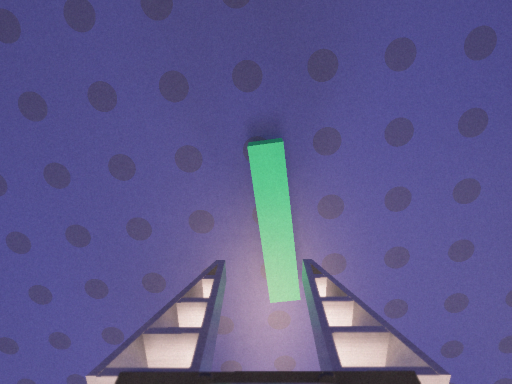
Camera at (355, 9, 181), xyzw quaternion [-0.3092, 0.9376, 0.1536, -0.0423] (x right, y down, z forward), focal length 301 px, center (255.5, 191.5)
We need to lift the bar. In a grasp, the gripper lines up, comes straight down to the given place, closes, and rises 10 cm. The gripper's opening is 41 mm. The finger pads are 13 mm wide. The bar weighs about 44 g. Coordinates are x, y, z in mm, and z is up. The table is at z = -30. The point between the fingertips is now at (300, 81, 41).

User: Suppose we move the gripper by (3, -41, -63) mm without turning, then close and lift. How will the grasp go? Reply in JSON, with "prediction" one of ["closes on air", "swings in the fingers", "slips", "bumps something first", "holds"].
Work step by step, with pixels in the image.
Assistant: Open fingertips: (265, 177) and (324, 176)
Their height above the table: 8 mm
Way in: a finger hits the bar at (258, 171).
Answer: {"prediction": "bumps something first"}

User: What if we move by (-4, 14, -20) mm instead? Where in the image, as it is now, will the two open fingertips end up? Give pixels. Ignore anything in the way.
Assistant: (222, 272) and (289, 271)
